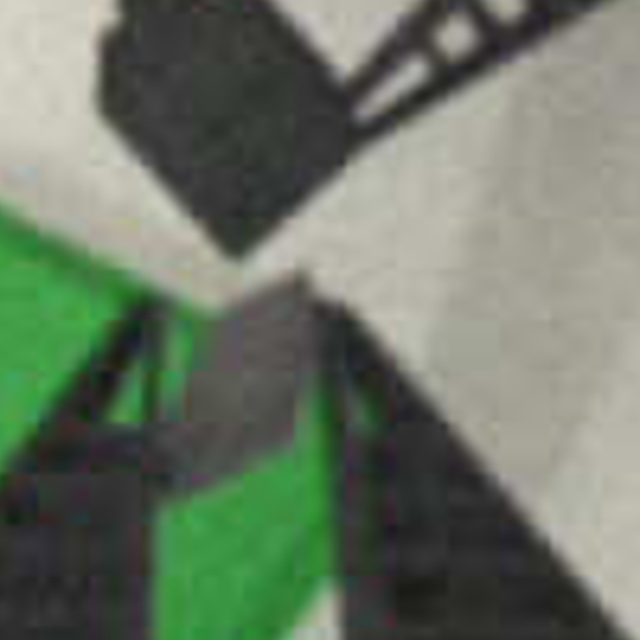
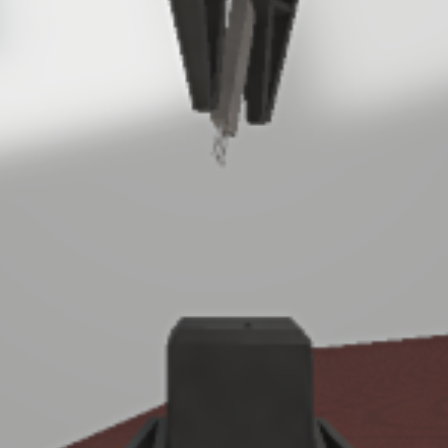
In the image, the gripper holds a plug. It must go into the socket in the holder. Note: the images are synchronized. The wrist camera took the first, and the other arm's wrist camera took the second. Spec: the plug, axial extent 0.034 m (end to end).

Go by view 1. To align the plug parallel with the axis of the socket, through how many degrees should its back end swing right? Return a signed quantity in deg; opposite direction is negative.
11

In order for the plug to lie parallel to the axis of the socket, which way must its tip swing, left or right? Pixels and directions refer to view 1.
left

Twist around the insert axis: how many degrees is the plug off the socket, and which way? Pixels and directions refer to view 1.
11°, clockwise

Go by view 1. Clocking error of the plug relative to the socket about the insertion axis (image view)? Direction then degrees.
CW 11 deg

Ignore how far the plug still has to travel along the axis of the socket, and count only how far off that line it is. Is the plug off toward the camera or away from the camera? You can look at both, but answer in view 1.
away from the camera

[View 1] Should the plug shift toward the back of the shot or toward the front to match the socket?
Toward the front

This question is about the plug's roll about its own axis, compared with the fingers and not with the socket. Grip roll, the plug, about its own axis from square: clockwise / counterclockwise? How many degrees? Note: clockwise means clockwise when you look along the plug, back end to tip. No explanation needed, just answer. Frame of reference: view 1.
32 deg counterclockwise

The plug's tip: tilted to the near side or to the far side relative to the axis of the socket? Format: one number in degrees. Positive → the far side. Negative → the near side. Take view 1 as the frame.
5

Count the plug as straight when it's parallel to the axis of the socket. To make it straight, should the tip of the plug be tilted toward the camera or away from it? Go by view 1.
The tip should be tilted 5° toward the camera.
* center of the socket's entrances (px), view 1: (239, 106)
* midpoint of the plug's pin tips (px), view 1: (270, 282)
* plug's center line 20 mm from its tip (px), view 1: (244, 375)
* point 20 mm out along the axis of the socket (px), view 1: (255, 169)
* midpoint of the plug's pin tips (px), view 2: (217, 160)
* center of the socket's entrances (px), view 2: (247, 324)
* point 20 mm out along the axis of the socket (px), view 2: (247, 213)
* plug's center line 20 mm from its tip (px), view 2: (233, 66)
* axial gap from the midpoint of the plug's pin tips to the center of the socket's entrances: 30 mm
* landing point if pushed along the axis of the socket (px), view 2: (216, 320)
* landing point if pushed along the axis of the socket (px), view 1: (243, 169)

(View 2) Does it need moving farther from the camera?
No.

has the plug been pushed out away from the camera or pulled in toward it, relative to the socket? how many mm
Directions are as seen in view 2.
pushed out away from the camera, 4 mm

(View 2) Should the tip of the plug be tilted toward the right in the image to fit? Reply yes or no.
yes

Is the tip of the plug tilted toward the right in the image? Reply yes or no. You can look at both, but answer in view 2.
no

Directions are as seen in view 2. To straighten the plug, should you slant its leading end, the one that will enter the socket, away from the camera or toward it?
away
